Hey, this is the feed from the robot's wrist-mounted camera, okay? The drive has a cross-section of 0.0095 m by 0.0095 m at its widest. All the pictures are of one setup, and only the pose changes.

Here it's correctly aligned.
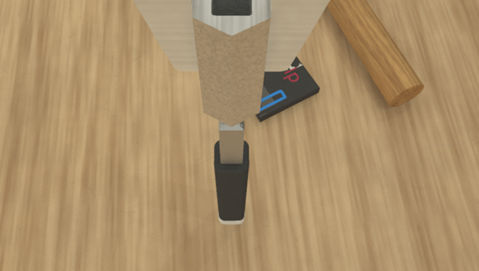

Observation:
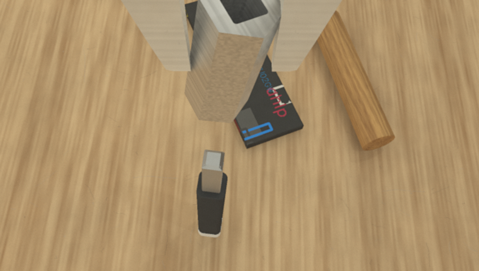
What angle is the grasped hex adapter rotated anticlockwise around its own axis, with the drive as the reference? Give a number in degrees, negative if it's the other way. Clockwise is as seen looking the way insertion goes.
35

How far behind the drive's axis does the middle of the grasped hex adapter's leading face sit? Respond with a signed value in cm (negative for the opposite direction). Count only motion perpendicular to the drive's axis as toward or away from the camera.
0.01

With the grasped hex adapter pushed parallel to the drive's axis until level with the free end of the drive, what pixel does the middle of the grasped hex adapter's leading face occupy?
[213, 158]

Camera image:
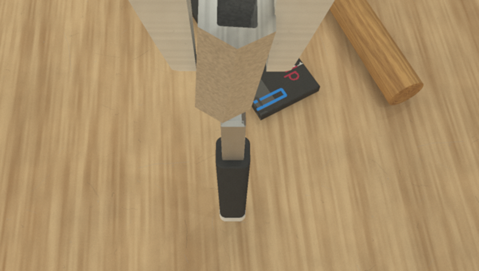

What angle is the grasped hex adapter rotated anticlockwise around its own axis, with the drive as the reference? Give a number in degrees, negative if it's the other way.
0

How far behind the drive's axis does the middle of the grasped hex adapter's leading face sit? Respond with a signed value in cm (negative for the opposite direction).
-0.03

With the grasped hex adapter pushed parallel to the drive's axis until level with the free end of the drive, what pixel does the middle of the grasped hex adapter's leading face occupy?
[223, 114]

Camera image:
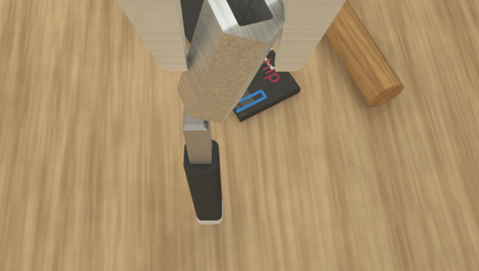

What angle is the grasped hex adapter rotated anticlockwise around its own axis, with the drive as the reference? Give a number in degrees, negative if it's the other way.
25

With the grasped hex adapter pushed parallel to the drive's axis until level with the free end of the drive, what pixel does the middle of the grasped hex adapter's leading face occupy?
[210, 115]

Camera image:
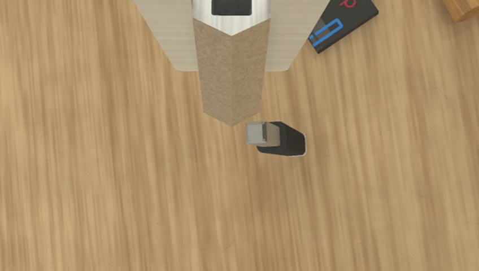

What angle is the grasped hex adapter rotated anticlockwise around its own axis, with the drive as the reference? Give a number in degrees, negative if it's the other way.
0

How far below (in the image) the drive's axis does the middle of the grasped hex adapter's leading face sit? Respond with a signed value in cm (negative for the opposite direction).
-0.86

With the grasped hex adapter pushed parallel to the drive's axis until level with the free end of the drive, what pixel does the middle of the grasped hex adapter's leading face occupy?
[256, 111]

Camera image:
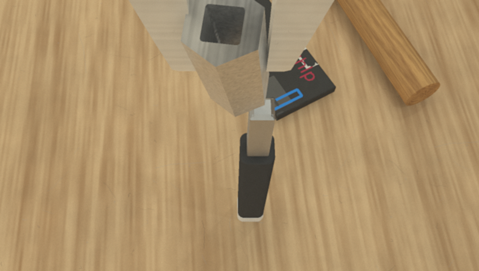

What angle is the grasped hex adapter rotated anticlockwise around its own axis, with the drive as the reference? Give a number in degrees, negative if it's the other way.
-9

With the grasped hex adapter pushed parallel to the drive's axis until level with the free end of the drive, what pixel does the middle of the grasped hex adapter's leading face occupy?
[239, 105]

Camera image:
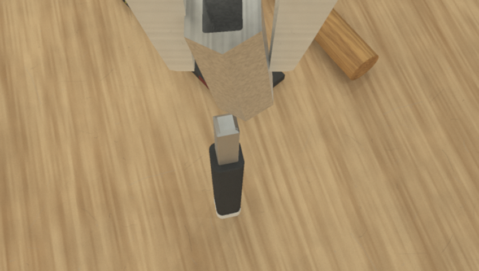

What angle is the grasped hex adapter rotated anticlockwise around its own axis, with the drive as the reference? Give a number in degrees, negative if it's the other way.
-12

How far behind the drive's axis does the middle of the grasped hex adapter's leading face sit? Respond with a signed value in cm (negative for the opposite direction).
-0.17

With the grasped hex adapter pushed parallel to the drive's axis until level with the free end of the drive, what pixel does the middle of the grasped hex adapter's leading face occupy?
[243, 126]
